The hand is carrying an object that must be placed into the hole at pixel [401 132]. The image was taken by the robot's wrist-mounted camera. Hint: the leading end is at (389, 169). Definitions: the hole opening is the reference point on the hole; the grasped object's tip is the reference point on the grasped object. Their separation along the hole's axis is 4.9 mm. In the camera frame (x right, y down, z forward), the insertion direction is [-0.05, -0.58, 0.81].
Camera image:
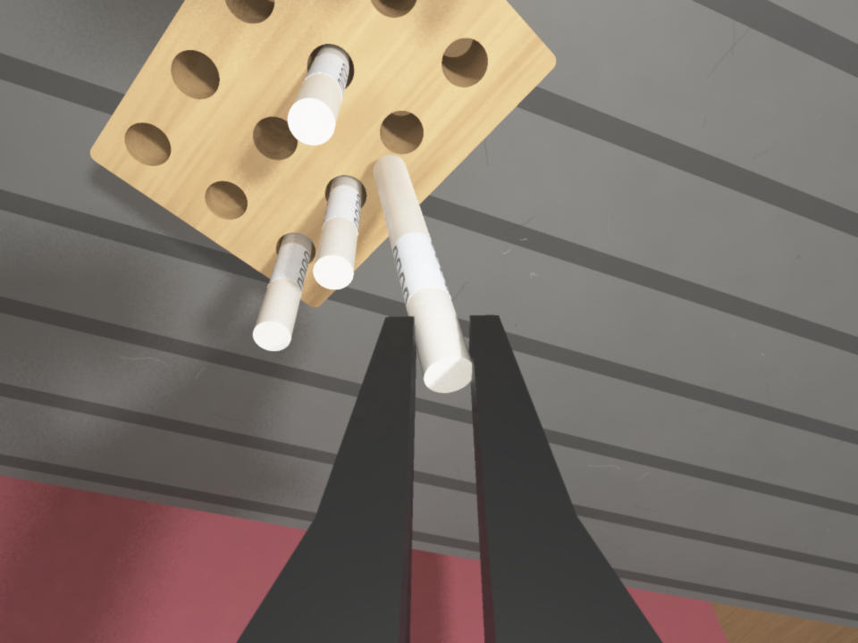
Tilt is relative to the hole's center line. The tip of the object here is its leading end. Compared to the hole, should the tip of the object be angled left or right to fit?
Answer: Right.
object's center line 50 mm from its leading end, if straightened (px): (388, 242)

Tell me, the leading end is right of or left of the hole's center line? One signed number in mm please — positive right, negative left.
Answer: -4

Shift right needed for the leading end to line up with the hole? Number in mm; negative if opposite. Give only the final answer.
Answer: +4

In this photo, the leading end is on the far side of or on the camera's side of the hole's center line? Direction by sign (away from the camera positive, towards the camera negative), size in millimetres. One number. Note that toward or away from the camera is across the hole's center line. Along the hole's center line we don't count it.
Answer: +10

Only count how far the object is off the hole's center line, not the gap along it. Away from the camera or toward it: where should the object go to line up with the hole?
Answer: Toward it
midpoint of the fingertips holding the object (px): (442, 331)
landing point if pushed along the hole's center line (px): (389, 163)
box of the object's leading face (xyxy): [374, 155, 404, 182]
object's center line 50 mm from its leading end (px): (415, 256)

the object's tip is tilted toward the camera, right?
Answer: yes
